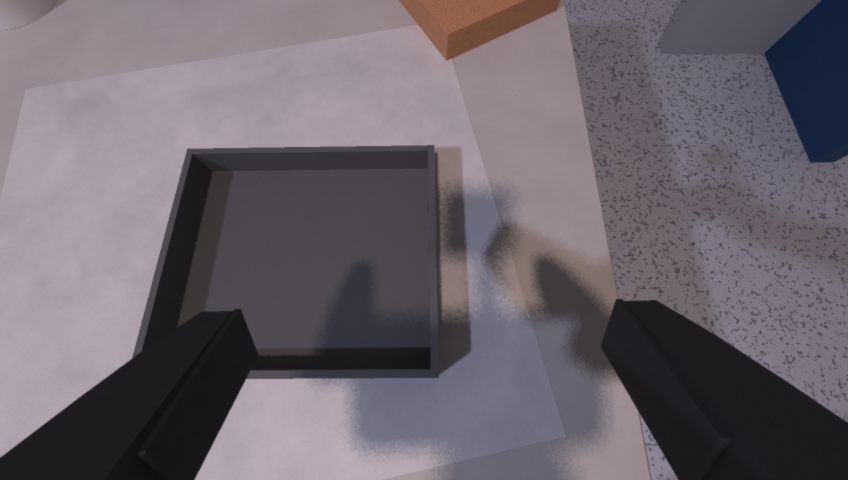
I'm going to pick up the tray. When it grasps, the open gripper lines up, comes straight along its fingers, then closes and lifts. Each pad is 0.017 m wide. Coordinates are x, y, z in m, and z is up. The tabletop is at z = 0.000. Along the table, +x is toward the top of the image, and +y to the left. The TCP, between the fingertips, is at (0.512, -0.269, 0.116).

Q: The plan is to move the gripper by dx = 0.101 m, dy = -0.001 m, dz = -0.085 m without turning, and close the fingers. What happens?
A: The fingers miss it, and close on air.

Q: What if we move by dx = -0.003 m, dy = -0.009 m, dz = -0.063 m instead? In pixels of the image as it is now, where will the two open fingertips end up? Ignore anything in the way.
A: (340, 350) and (556, 345)

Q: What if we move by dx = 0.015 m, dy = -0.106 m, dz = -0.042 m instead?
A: (579, 299) and (821, 293)

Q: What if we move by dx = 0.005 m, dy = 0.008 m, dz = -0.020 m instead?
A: (257, 320) and (548, 313)

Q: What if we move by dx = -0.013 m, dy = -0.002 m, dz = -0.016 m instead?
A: (277, 380) and (594, 372)

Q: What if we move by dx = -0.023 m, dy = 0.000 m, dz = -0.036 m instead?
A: (290, 410) and (567, 403)

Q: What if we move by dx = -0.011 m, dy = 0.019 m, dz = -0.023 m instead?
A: (219, 373) and (517, 366)
